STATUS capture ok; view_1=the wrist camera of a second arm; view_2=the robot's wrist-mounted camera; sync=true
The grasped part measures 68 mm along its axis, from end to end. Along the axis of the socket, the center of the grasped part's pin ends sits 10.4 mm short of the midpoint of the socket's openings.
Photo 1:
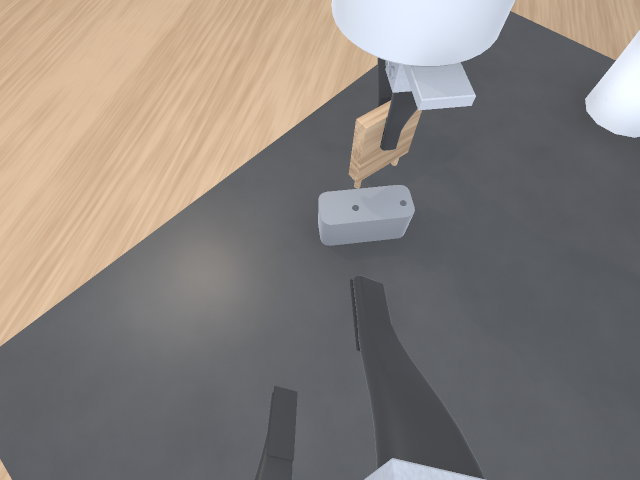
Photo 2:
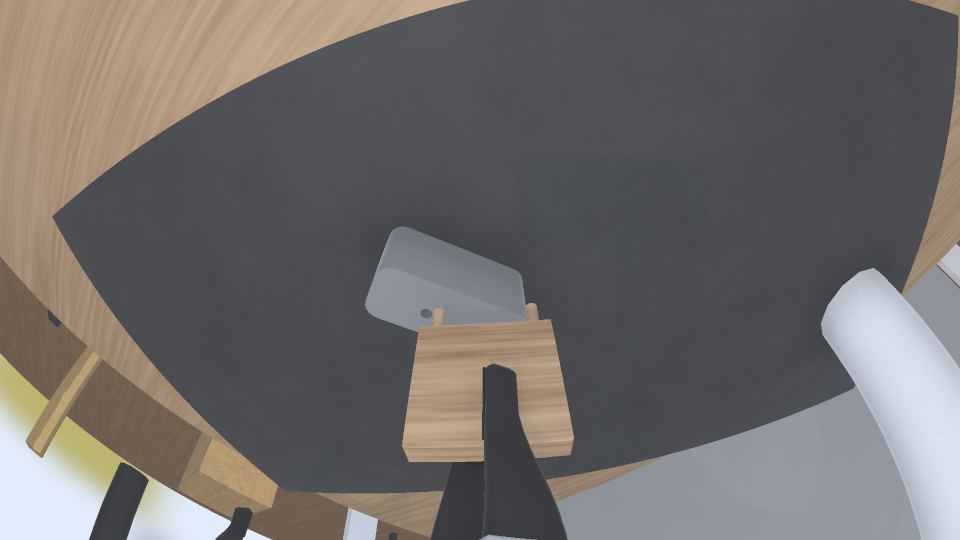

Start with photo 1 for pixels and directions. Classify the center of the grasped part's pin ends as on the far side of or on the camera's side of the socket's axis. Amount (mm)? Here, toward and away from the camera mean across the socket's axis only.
20.1 mm to the far side
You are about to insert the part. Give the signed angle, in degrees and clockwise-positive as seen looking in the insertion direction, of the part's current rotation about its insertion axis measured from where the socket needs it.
-29°
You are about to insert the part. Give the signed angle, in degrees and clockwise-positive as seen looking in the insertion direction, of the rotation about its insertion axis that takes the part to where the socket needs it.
+29°
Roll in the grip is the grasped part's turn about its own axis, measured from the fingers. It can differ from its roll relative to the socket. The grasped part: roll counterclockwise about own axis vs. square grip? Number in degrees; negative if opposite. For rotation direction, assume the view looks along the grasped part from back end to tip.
29
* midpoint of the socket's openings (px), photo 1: (379, 205)
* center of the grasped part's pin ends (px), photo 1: (375, 175)
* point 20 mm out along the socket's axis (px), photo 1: (383, 190)
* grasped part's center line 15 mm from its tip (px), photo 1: (379, 162)
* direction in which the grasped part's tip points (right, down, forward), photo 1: [-0.02, 0.47, 0.88]
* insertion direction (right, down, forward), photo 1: [-0.01, 0.46, 0.89]
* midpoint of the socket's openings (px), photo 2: (464, 327)
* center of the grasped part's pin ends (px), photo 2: (485, 309)
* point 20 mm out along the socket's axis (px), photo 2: (463, 358)
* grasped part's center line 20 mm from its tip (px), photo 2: (485, 343)
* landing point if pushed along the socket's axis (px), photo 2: (484, 293)
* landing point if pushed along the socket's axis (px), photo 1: (374, 182)
